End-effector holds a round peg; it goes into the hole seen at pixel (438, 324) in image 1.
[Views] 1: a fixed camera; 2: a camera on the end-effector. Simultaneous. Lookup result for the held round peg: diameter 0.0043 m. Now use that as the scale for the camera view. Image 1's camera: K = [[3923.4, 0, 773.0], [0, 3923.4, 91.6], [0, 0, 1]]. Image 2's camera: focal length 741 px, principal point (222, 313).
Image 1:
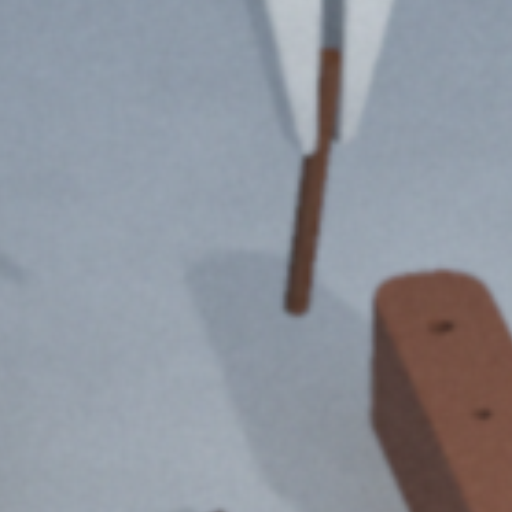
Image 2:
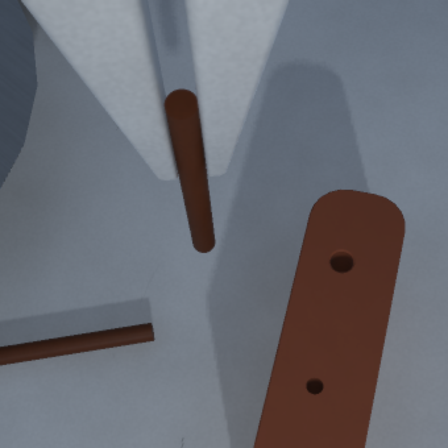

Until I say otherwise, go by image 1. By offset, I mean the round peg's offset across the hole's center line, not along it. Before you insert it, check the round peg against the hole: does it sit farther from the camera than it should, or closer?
Closer

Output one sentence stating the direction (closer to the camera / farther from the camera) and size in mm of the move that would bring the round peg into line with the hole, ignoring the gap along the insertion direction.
Move it 13 mm farther from the camera.

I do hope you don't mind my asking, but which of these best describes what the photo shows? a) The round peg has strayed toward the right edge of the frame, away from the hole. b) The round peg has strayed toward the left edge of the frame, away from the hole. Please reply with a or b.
b

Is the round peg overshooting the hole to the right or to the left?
left

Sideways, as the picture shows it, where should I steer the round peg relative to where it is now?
Further right

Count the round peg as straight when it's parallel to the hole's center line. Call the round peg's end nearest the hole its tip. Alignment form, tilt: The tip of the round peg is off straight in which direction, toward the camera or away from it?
The tip is off straight by 5° away from the camera.

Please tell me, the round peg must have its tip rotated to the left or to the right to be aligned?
To the right.
